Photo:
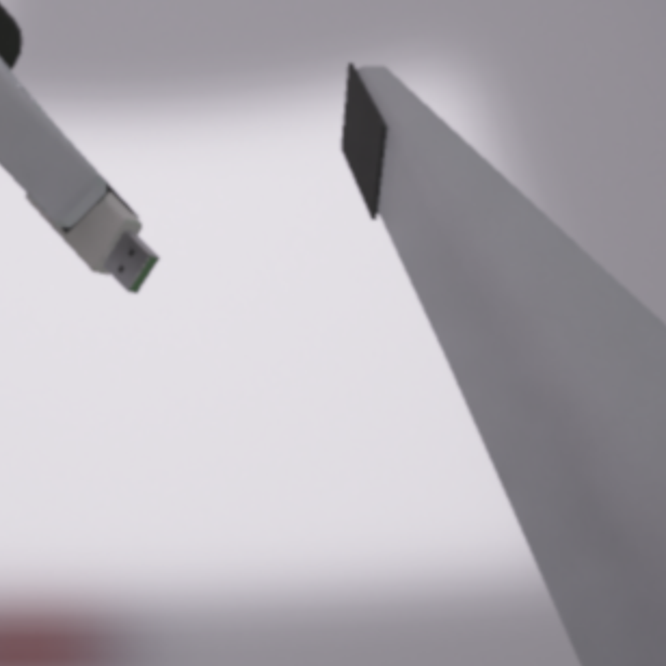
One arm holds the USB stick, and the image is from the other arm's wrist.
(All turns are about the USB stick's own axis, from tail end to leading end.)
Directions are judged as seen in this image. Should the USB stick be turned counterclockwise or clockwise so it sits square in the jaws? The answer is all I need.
clockwise

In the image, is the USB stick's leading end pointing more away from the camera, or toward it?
toward

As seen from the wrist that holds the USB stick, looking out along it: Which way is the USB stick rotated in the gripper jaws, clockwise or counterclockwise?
clockwise
